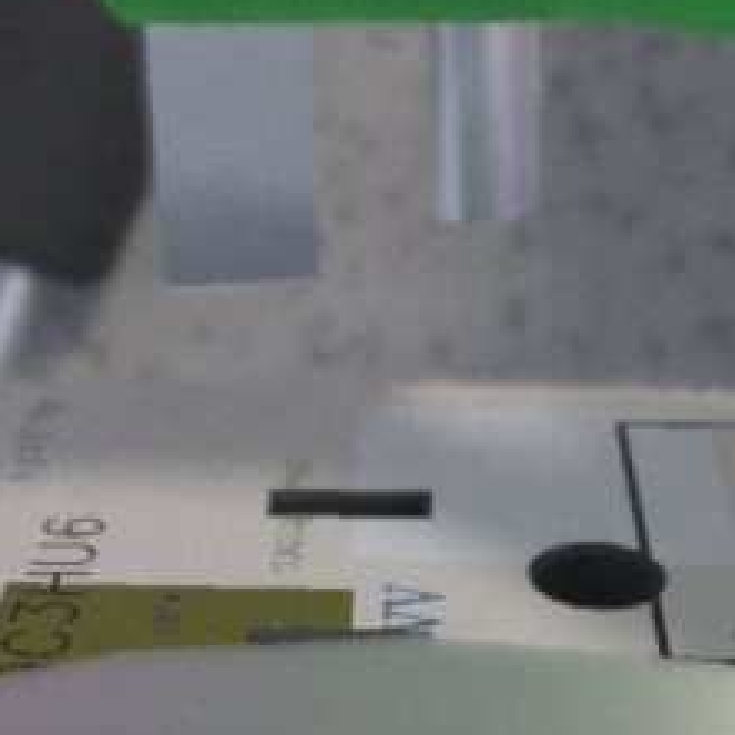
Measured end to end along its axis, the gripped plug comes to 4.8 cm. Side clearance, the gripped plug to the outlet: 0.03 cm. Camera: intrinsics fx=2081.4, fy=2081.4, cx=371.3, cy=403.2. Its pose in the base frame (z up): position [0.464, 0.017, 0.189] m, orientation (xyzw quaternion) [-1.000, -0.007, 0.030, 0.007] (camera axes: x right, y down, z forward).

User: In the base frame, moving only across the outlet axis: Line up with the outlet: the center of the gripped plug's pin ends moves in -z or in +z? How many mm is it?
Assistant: +z, 5.7 mm

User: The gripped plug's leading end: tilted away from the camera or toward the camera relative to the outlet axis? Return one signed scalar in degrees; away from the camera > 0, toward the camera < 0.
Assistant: 1.3

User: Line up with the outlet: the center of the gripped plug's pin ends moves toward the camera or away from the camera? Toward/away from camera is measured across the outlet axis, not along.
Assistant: Toward

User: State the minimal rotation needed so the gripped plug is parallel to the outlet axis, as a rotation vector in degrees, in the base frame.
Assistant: [-1, 1, -2]

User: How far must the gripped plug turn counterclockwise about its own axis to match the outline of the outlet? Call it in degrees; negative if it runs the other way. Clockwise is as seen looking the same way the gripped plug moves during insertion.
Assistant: -7.8

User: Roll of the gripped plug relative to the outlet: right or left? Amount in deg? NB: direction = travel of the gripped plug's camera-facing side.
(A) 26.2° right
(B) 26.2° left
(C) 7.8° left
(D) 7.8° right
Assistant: D

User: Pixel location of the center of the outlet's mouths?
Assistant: (462, 572)

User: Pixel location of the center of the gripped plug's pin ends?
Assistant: (350, 221)

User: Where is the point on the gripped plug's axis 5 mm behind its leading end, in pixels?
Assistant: (347, 111)

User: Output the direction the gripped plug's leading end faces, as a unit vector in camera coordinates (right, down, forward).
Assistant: [0.03, 0.90, 0.44]

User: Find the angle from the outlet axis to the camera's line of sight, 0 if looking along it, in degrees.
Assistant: 60.8°

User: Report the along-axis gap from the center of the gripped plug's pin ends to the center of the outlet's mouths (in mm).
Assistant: 13.8 mm

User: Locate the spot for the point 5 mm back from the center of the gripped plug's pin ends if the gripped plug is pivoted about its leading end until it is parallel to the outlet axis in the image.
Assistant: (351, 111)

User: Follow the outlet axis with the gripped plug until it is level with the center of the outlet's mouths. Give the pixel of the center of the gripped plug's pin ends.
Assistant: (349, 502)
